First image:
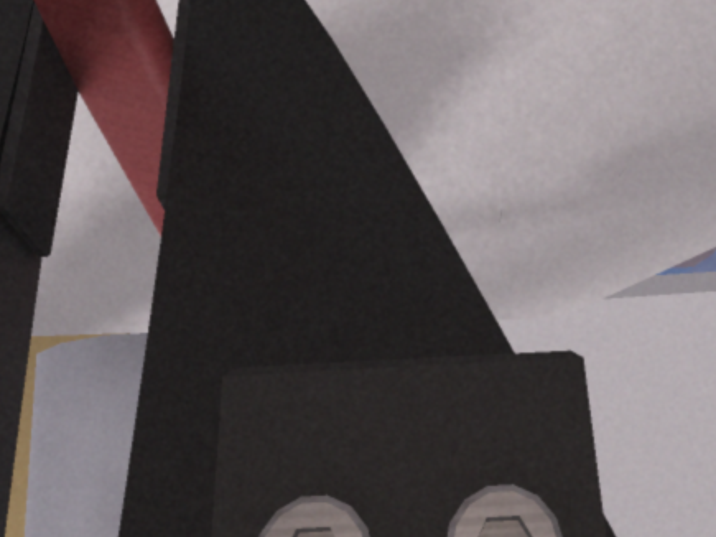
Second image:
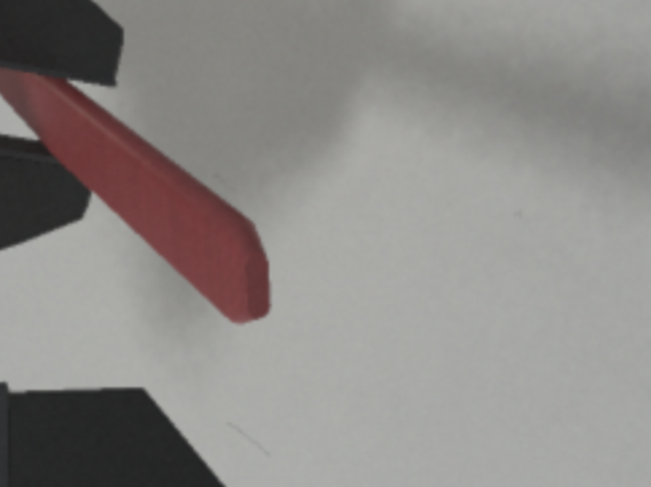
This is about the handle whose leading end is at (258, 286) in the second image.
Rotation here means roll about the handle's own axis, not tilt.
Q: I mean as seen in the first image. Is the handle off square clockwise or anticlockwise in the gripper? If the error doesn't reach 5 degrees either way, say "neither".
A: Clockwise
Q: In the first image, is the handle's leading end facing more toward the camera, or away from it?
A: Away
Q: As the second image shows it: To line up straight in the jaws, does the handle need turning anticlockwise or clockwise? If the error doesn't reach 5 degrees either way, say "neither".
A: Clockwise
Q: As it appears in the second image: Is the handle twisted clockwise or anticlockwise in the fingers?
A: Anticlockwise
